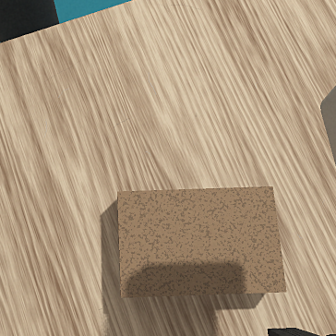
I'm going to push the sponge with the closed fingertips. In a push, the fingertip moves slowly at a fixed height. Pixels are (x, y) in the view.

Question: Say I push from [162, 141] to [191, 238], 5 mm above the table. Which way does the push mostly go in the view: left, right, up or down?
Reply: down

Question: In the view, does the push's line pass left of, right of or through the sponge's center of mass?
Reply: Through it

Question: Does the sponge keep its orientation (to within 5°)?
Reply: Yes
